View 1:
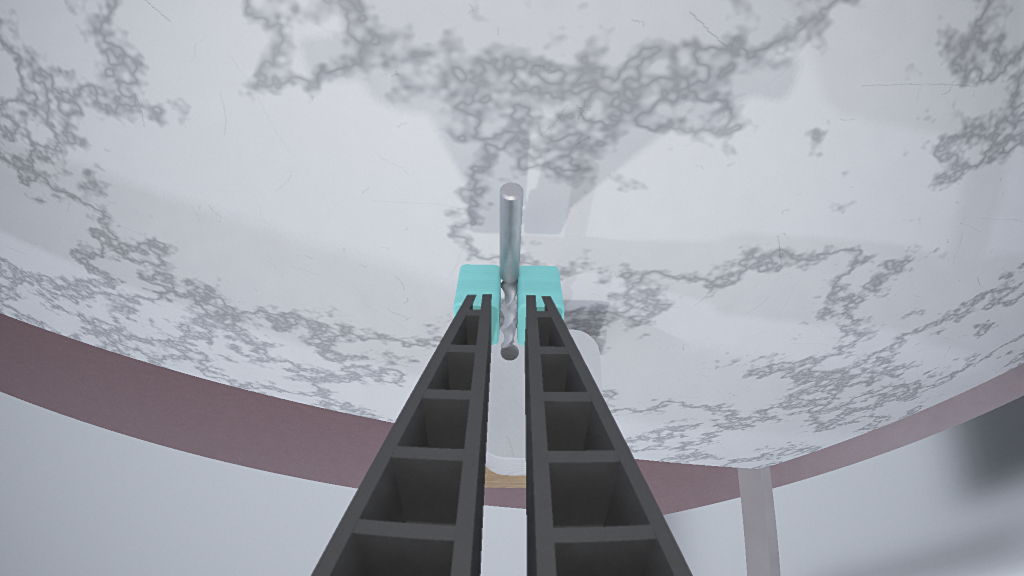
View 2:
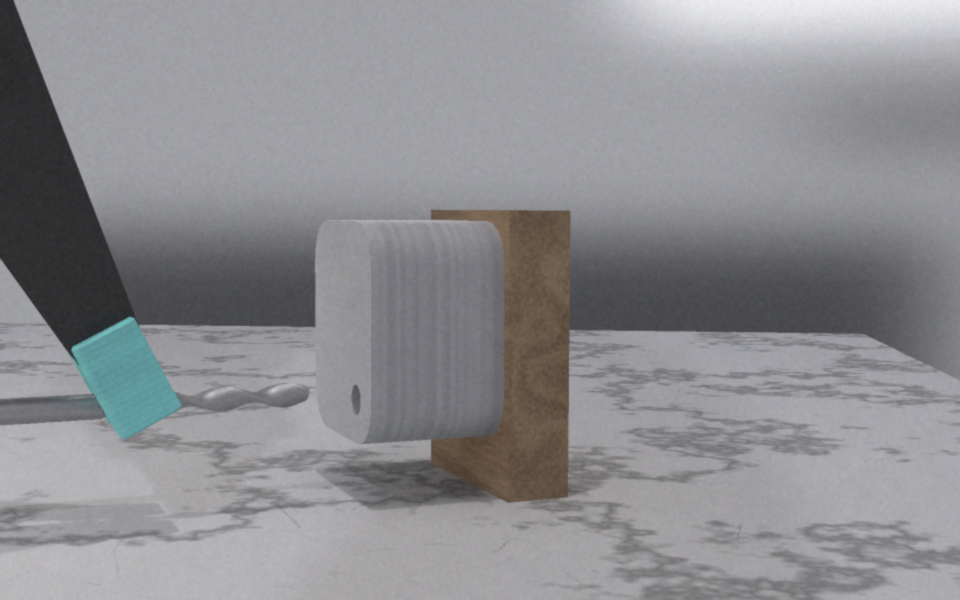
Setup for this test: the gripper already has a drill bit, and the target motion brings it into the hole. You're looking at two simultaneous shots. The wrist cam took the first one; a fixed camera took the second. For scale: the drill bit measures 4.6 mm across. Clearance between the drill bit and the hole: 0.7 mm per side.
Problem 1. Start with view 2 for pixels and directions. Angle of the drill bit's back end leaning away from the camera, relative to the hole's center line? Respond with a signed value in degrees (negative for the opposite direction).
0

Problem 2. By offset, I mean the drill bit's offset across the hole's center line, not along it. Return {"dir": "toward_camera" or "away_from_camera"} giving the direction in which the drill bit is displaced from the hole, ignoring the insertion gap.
{"dir": "toward_camera"}

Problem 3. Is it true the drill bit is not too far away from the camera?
Yes

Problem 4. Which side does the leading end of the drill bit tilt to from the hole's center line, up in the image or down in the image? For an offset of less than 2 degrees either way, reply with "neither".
neither

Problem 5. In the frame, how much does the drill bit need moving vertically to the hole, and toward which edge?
2 mm, toward the bottom edge

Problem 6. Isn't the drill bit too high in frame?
Yes
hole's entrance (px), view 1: (509, 352)
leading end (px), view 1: (507, 343)
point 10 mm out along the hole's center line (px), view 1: (510, 338)
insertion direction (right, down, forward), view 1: [-0.01, 0.52, 0.85]
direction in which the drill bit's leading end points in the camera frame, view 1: [-0.02, 0.53, 0.85]
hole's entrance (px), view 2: (356, 399)
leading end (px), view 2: (306, 394)
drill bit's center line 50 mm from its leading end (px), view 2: (26, 410)
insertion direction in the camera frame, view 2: [0.92, -0.02, 0.38]
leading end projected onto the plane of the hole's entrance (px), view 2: (357, 391)
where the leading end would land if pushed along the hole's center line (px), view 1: (507, 357)

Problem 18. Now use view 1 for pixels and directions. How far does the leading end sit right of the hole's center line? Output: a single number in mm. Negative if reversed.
-1

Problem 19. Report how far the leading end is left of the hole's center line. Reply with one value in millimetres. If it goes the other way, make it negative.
1
